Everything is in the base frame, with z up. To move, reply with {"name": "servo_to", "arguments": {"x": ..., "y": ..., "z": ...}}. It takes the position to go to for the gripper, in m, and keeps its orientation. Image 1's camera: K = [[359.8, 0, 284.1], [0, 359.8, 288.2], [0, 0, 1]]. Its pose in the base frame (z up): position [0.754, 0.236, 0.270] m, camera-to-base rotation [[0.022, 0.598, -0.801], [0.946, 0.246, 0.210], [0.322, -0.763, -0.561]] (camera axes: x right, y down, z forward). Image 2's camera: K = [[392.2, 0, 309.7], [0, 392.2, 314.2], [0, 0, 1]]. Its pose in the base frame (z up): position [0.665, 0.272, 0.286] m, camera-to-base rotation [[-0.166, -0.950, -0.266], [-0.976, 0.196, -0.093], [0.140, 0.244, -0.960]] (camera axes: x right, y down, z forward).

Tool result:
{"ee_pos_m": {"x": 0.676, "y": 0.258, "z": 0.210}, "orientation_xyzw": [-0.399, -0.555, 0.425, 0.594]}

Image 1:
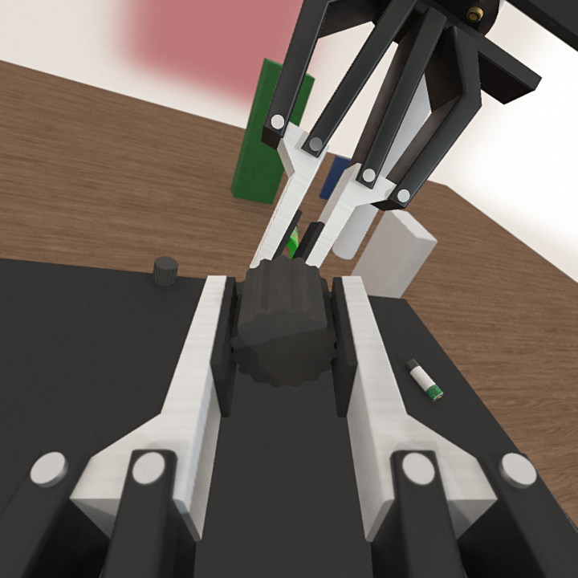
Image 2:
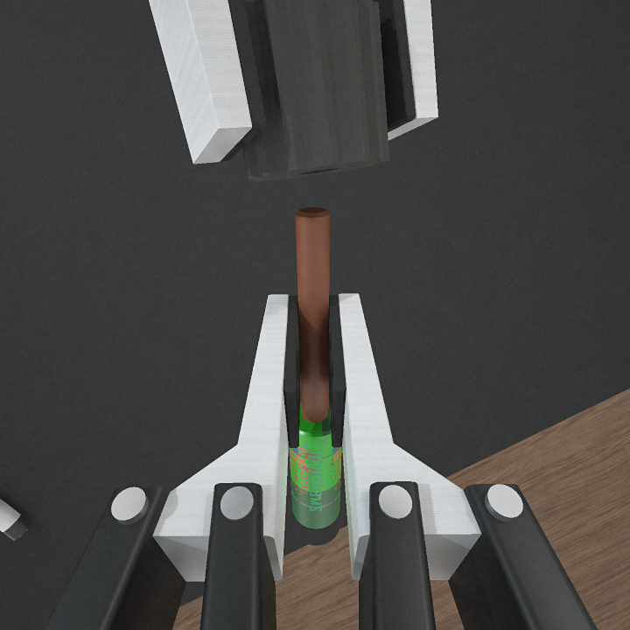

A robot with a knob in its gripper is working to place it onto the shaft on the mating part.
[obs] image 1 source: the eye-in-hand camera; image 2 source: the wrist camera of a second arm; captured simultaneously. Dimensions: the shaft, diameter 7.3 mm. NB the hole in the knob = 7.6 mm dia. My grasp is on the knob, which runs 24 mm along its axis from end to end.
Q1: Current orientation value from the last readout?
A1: [-0.399, -0.555, 0.425, 0.594]
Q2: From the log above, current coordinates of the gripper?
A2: {"x": 0.676, "y": 0.258, "z": 0.210}
